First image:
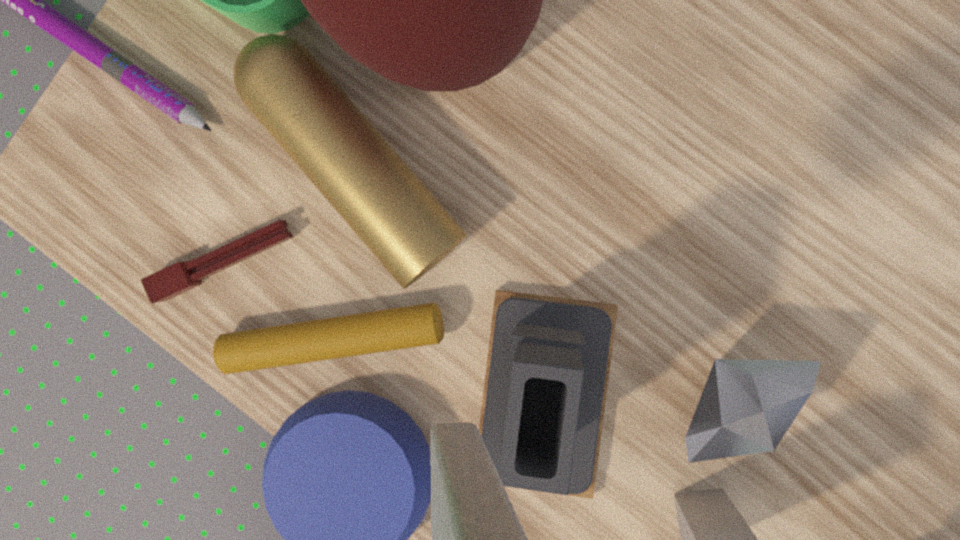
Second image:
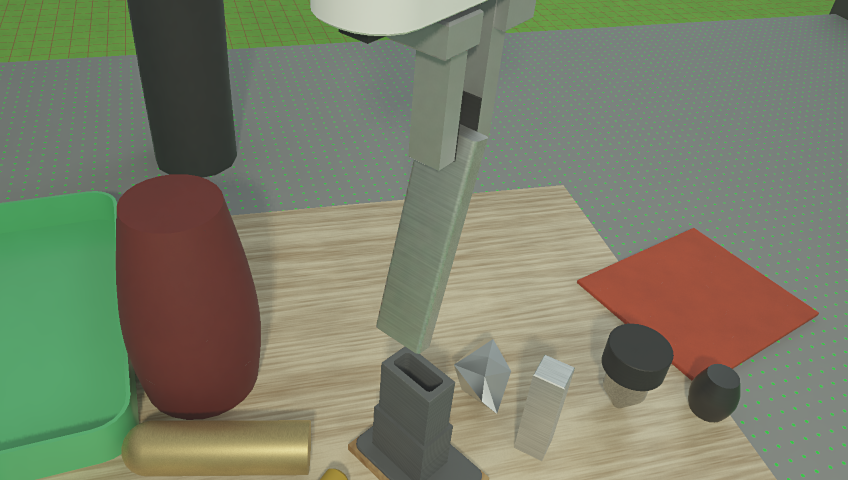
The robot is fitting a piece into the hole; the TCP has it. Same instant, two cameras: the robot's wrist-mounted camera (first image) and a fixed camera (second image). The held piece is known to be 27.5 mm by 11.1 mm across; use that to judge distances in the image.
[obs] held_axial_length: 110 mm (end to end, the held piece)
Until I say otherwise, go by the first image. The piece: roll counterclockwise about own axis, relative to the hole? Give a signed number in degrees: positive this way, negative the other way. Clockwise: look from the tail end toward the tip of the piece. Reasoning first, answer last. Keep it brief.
Across its tip, its midline runs from (430, 481) to (478, 480)
Matched to the hole, that would run from (430, 479) to (477, 482)
So it's rolled about 7° counterclockwise
Answer: 7
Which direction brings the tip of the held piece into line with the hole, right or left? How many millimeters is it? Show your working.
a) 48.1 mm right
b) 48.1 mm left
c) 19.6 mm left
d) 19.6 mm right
Tip at (454, 481), hole at (540, 428)
Gap along the axis ≈ 45.1 mm
Pushed straight in, it lands at (472, 432)
Its miss has a component of 67.7 px left
Scale that way ≈ 3.45 px/mm
Offset = 67.7 / 3.45 = 19.6 mm
Answer: d
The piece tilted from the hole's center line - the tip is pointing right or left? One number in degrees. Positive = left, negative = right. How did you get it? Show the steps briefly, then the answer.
Tip at (454, 481)
30 mm back along its center line: (468, 531)
If it were straight, that would be at (436, 529)
The difference has a component of 31.5 px right
At about 5.09 px/mm, that's 31.5 / 5.09 = 6.2 mm
Its tail end leans asin(6.2 / 30) = 12° that way, so its tip points left
Answer: 12
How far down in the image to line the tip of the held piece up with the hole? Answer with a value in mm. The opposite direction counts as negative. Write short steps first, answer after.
Tip at (454, 481), hole at (540, 428)
Gap along the axis ≈ 45.1 mm
Pushed straight in, it lands at (472, 432)
Its miss has a component of 5.3 px down in the image
Scale that way ≈ 3.42 px/mm
Offset = 5.3 / 3.42 = 1.5 mm
Answer: -1.5
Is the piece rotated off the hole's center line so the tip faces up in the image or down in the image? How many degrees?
Up, 1 degree
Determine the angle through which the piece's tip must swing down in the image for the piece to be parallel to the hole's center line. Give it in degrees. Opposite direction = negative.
1
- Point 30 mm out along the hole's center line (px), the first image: (539, 458)
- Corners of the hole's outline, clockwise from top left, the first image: (525, 376), (568, 381), (556, 480), (513, 474)
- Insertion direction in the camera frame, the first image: [0.09, -0.05, 1.00]
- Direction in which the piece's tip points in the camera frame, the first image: [-0.12, -0.06, 0.99]
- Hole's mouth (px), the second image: (418, 371)
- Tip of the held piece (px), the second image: (402, 335)
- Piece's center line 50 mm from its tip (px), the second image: (424, 249)
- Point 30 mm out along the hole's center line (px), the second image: (422, 333)
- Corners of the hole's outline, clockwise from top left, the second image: (391, 362), (407, 351), (445, 381), (429, 393)
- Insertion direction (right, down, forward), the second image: [-0.08, 0.78, 0.62]
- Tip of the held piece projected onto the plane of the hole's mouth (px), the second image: (397, 394)
